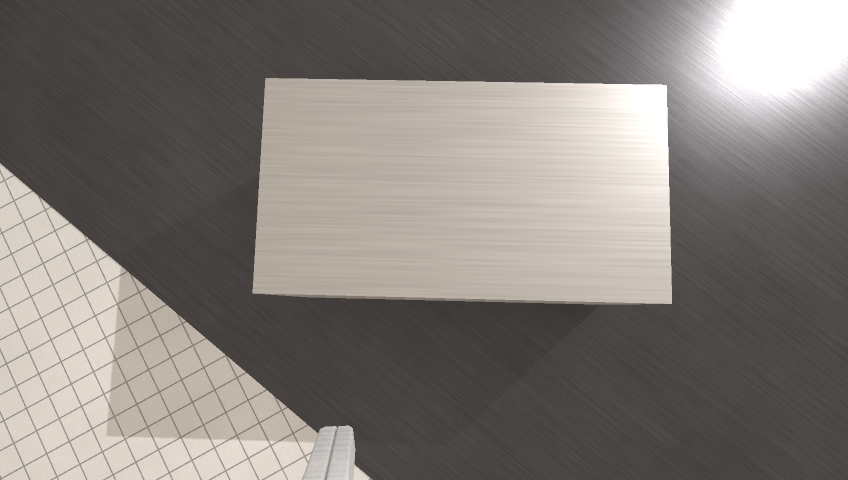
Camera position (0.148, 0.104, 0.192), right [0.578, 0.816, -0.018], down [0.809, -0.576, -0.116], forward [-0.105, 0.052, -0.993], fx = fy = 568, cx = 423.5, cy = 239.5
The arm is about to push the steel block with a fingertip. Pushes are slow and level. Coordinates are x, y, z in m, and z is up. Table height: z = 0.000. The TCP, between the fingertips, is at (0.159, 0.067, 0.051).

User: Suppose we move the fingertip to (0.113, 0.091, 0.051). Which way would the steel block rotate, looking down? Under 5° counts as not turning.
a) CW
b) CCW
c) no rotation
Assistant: a

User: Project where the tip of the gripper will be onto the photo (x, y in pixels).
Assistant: (312, 226)

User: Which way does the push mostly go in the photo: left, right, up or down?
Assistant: up

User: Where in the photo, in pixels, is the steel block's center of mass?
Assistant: (457, 208)

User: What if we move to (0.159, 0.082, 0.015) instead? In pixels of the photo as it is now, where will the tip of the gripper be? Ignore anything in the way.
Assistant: (398, 380)

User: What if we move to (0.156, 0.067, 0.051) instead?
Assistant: (329, 422)
